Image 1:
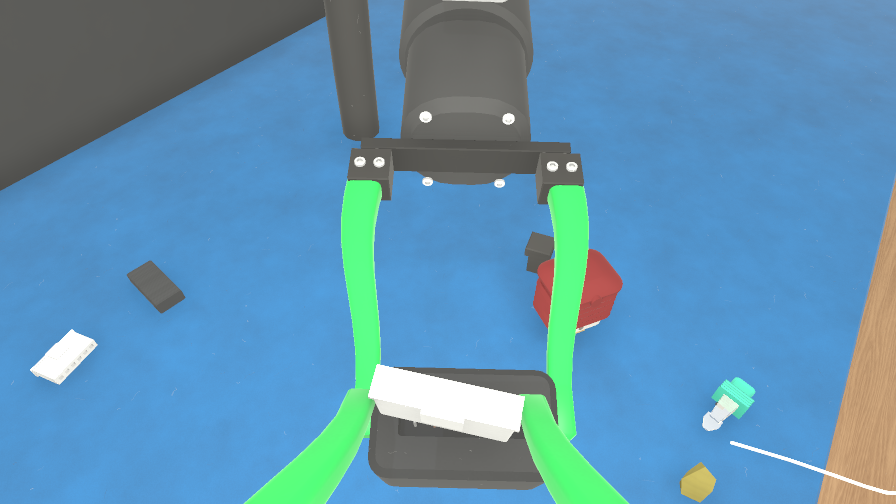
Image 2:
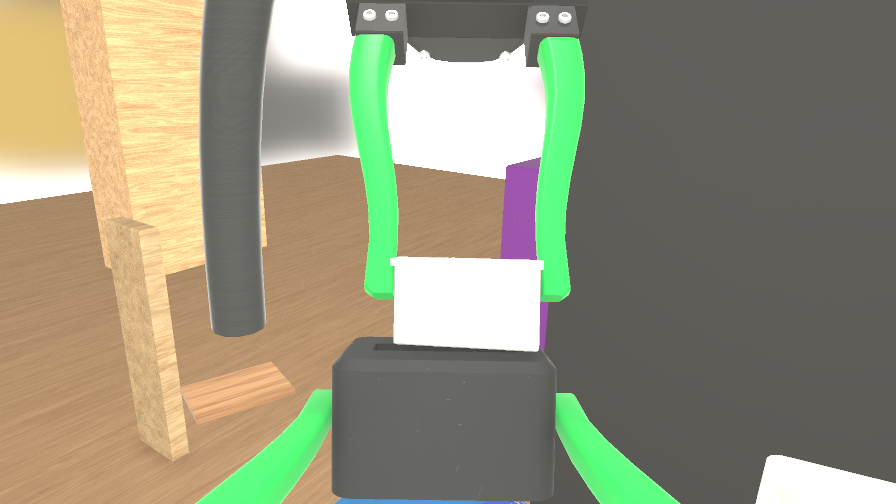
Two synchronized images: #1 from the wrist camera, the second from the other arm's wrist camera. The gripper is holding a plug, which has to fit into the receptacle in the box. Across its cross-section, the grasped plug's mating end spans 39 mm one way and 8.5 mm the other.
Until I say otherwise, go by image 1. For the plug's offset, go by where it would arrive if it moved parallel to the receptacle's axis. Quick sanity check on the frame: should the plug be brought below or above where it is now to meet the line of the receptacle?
Below
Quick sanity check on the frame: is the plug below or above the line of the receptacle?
Above
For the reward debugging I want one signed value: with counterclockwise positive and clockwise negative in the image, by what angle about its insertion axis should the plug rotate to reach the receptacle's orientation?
11°
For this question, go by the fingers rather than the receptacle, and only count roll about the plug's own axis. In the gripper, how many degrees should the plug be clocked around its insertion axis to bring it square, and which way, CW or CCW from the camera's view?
11° CCW
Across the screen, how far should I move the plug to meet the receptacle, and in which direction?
6 mm to the right
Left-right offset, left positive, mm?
6 mm
